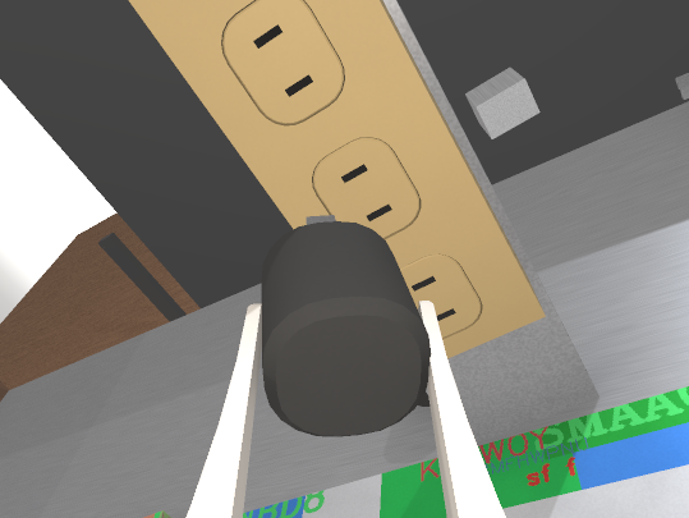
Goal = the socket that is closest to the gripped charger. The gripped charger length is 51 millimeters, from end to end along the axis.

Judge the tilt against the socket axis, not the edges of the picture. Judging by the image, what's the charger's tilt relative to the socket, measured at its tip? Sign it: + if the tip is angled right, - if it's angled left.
-6.9°
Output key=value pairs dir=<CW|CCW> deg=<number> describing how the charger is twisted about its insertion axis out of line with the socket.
dir=CW deg=30.1
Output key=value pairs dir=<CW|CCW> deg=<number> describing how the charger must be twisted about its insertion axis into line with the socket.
dir=CCW deg=30.1
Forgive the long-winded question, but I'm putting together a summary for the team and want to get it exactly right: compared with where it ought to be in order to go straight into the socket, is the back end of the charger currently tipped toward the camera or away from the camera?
Toward
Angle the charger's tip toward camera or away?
toward
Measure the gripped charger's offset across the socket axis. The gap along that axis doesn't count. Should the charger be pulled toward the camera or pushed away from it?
pulled
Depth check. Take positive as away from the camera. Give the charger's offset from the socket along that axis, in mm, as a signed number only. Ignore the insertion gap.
+2.0
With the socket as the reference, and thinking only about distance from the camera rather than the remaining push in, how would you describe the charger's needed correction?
Closer to the camera
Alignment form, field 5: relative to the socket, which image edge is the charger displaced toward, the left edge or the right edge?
Left edge
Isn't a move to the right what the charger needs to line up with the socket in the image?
Yes
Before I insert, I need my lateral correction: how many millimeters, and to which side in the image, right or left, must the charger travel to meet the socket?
11.1 mm, right
